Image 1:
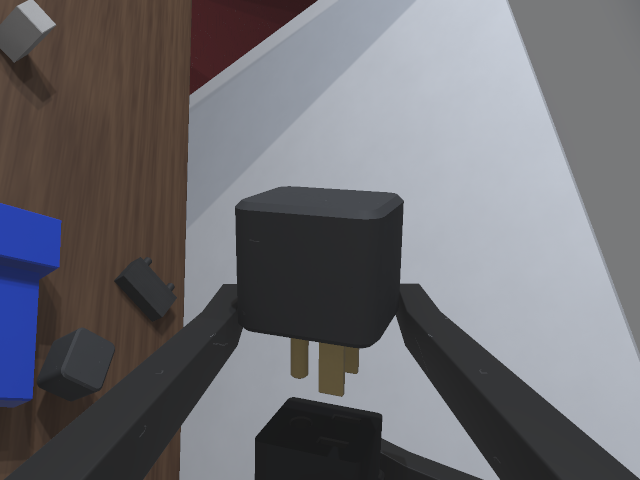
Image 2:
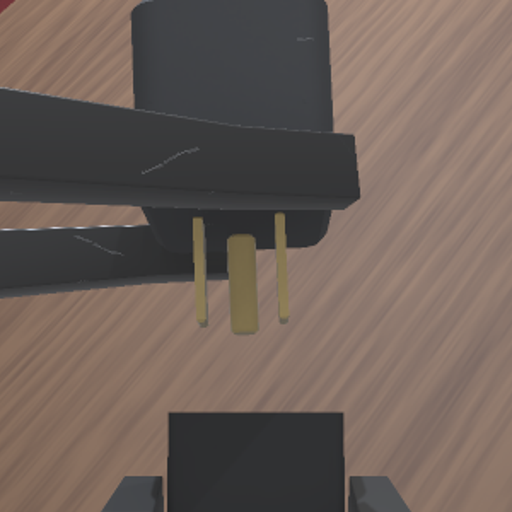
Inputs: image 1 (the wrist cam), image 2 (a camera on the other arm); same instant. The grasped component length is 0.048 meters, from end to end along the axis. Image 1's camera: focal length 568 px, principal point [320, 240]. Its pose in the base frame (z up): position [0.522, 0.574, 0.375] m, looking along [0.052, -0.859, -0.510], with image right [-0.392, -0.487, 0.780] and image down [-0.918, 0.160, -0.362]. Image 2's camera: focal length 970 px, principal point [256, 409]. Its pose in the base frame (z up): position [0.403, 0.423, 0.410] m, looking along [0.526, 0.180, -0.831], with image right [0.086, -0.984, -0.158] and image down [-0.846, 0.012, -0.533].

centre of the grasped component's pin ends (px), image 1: [320, 379]
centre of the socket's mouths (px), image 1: [321, 426]
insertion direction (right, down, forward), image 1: [-0.03, 0.98, 0.20]
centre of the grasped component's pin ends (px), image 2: [244, 328]
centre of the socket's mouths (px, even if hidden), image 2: [255, 417]
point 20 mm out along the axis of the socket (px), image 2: [255, 293]
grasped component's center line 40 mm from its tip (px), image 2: [234, 86]
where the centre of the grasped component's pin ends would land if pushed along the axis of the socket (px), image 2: [244, 417]
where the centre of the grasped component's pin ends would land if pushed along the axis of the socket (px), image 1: [318, 429]

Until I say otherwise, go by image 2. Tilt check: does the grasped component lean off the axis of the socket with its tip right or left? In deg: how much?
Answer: right, 2.4 degrees

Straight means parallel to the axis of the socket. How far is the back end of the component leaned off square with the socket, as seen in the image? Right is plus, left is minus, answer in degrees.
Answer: -2.4°

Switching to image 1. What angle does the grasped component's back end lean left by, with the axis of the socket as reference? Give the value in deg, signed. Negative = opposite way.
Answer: 1.0
